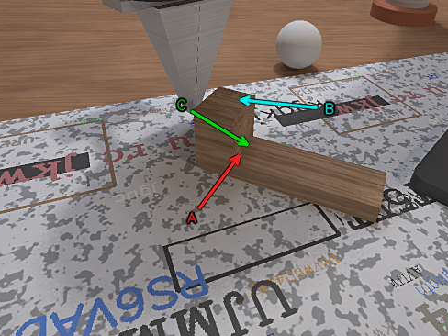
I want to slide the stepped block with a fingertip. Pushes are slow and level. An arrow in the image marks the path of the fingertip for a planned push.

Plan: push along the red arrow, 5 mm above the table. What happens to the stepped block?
It slides, and turns clockwise by about 30° (seen from above).
